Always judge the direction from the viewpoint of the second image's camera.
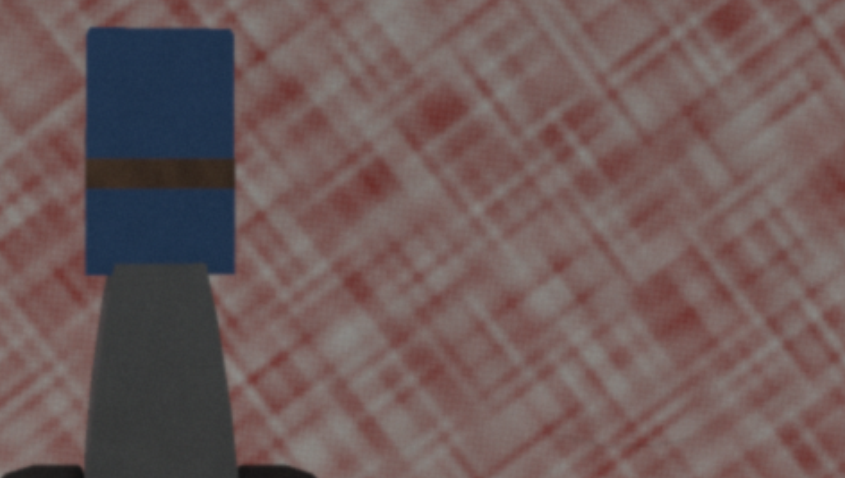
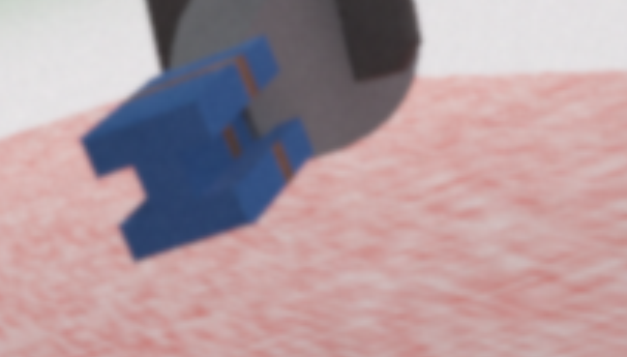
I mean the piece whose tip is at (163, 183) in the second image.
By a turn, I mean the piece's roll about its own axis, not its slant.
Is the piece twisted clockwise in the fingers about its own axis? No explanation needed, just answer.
no
